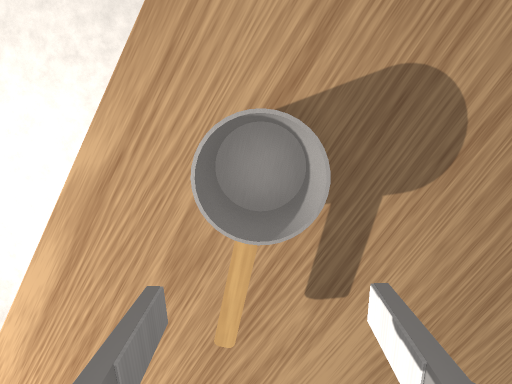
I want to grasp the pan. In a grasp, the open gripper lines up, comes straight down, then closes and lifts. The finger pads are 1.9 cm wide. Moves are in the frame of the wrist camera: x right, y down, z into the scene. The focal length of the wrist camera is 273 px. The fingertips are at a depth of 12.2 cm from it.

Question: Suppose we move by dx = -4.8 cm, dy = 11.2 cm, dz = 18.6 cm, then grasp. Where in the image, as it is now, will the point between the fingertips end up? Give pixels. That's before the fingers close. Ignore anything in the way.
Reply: (217, 335)

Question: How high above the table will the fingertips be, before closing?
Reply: 4.4 cm

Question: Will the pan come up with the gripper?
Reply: No.

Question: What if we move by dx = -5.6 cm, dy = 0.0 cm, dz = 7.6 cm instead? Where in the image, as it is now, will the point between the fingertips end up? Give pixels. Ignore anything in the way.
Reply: (184, 260)

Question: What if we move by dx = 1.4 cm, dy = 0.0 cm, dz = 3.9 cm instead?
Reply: (287, 276)

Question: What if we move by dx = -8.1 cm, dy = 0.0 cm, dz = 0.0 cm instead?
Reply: (83, 303)
